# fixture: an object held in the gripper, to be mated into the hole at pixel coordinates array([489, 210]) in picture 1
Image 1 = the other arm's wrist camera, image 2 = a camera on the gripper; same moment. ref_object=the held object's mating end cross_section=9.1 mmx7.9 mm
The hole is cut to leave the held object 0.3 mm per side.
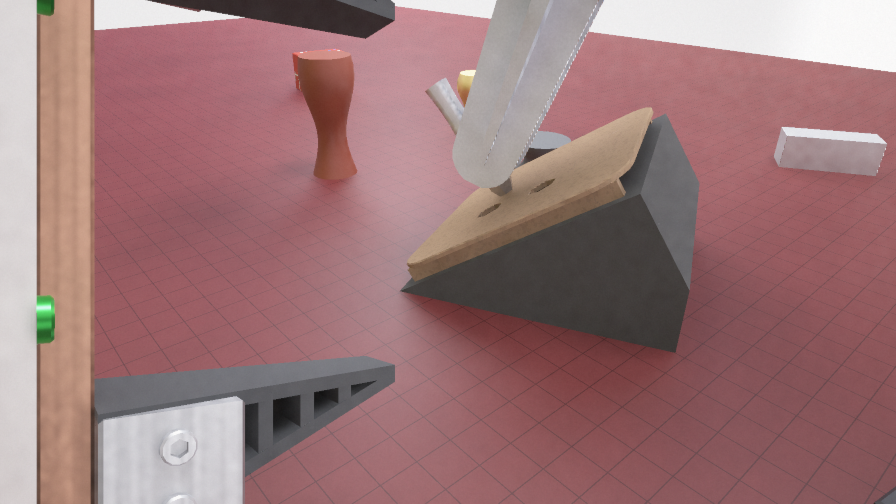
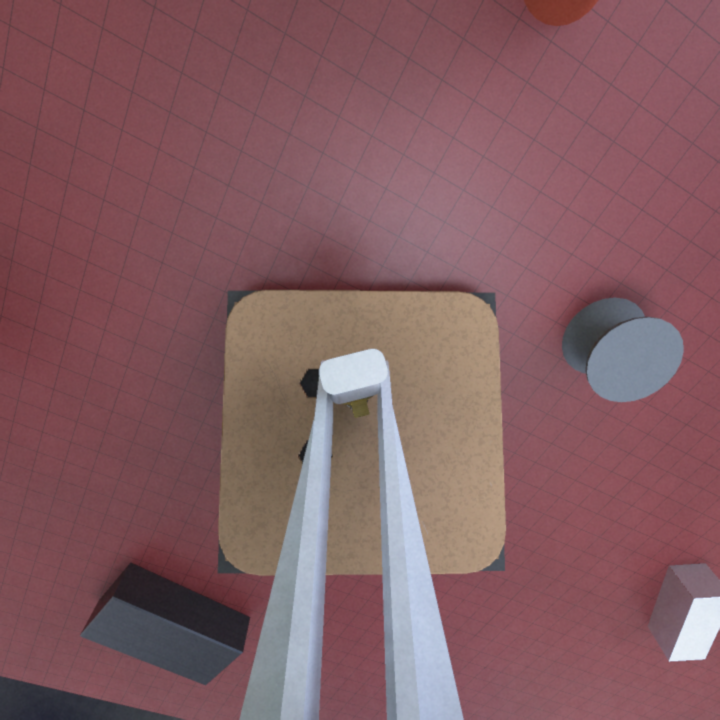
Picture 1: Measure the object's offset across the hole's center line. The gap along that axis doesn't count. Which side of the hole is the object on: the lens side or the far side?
the far side
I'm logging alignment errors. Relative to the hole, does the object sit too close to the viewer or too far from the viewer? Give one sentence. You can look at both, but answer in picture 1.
It sits too far from the viewer.
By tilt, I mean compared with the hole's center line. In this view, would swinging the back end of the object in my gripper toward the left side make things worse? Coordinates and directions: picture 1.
Yes
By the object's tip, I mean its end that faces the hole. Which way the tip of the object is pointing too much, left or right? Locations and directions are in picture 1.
It points too much to the right.
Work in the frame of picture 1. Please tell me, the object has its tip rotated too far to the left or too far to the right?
Too far to the right.
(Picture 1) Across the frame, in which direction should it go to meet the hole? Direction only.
left
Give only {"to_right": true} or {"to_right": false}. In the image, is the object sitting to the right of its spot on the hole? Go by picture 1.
{"to_right": true}
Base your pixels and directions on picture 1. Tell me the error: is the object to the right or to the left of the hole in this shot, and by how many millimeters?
To the right, 8 millimeters
